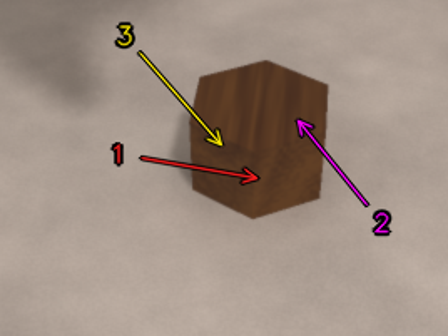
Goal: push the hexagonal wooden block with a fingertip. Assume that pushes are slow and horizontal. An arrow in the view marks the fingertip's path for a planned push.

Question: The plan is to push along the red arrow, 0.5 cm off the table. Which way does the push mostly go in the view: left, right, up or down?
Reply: right

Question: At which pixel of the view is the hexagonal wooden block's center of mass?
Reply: [259, 137]

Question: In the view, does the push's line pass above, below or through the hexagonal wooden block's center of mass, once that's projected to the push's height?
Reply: Below it

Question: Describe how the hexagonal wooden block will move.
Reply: It slides, and turns counterclockwise by about 25° (seen from above).
